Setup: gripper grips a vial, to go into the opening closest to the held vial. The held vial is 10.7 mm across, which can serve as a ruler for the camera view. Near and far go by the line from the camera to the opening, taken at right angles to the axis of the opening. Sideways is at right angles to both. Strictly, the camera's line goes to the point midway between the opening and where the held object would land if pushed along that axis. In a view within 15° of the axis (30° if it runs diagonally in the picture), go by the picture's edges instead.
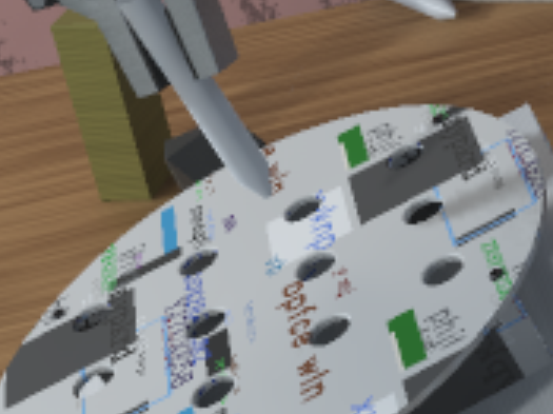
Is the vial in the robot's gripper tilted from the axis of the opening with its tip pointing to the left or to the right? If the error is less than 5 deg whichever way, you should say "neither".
neither
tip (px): (268, 195)
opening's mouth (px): (315, 265)
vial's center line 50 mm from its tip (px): (182, 65)
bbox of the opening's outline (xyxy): [296, 251, 334, 279]
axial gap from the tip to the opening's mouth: 28.9 mm
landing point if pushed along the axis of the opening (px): (314, 265)
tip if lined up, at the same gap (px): (269, 195)
